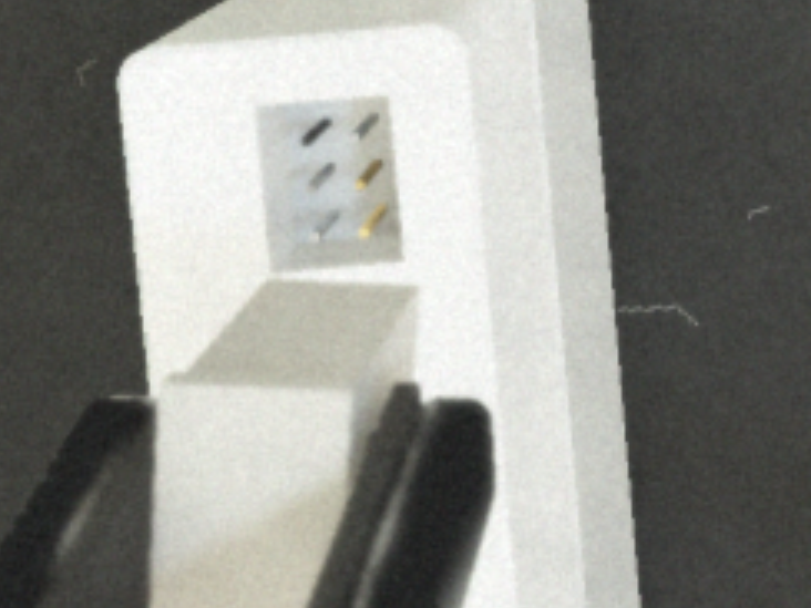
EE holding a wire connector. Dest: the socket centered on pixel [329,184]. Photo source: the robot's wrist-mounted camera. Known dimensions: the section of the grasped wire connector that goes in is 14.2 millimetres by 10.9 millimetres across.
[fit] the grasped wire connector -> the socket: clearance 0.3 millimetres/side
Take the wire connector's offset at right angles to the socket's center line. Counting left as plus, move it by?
7 mm

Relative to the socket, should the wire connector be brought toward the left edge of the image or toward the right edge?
It should be brought toward the left edge.

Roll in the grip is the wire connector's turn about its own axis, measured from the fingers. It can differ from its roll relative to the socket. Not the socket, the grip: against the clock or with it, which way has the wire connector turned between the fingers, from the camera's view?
with

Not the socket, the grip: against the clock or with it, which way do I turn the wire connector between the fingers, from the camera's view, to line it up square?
against

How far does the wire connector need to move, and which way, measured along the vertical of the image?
7 mm toward the top

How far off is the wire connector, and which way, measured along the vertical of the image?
7 mm toward the bottom

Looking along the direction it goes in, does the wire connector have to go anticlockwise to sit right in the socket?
Yes

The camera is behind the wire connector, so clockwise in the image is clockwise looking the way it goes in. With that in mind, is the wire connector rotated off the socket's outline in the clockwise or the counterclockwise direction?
It's rotated off in the clockwise direction.
